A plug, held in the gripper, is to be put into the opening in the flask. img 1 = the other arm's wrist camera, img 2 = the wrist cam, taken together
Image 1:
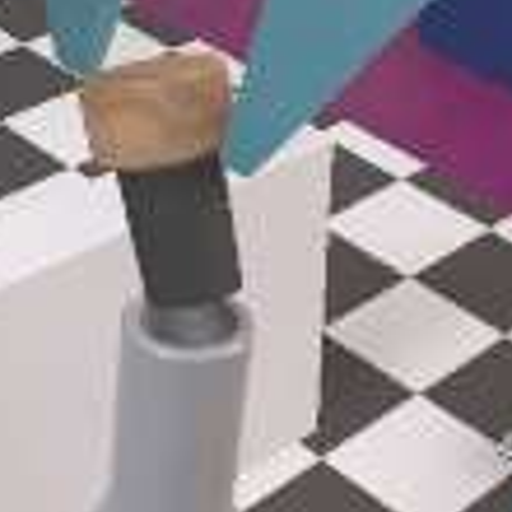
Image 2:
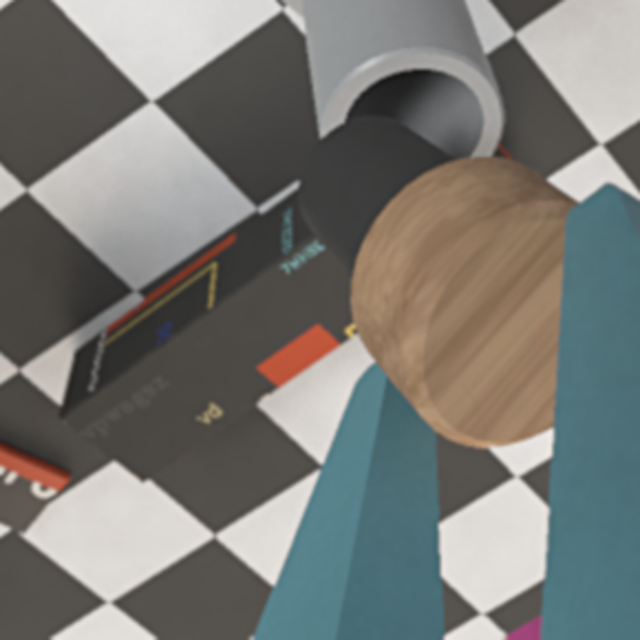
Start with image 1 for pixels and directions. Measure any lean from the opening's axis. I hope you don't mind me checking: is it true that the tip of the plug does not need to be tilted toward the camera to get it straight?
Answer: Yes
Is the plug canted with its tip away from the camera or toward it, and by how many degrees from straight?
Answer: Tip toward the camera, 15°
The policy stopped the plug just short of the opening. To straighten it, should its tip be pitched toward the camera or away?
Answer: Its tip should be pitched away from the camera.
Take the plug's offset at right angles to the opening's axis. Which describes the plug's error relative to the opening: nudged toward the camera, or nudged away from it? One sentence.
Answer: It's nudged toward the camera.
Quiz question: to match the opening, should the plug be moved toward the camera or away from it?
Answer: Away from it
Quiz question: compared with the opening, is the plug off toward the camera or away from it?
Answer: Toward it
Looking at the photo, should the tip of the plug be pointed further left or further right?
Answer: It should be pointed further left.
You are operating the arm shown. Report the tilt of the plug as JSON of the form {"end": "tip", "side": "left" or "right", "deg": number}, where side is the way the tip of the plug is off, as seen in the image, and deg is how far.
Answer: {"end": "tip", "side": "right", "deg": 16}
